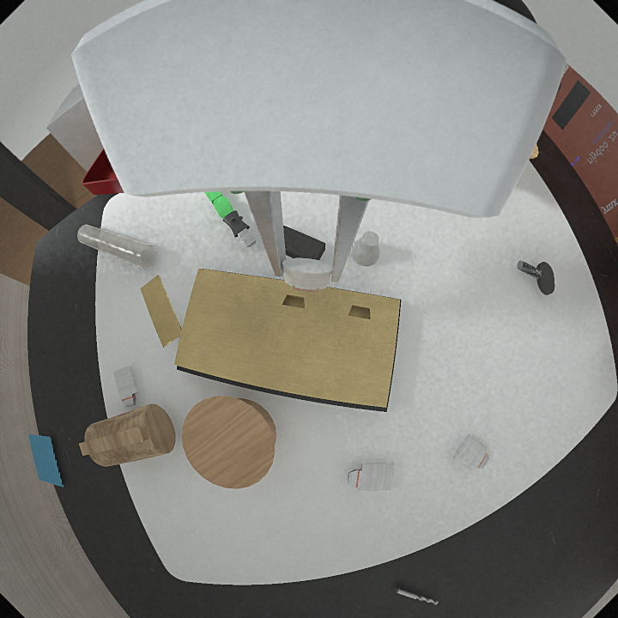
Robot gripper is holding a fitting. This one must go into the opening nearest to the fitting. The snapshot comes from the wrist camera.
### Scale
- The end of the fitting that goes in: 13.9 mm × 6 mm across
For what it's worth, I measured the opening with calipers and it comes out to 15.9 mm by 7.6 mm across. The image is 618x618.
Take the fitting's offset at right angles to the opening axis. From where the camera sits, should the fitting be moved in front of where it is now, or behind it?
behind
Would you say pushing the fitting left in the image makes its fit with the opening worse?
No
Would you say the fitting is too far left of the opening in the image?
No
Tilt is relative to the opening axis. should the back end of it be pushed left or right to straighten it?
left
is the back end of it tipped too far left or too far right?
right
